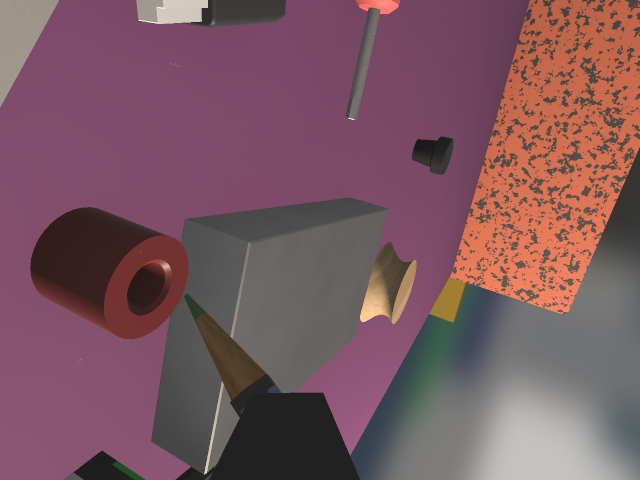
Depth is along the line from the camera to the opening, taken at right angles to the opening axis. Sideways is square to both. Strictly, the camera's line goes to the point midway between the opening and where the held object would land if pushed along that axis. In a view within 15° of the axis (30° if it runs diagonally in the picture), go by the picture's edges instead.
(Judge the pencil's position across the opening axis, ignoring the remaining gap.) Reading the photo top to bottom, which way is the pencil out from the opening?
Toward the top

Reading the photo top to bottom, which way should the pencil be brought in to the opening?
Toward the bottom

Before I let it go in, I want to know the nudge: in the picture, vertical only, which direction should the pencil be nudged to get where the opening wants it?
Down

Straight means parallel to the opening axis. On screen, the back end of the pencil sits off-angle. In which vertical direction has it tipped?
Down

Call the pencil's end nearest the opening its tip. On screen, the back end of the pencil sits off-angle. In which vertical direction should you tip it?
Up
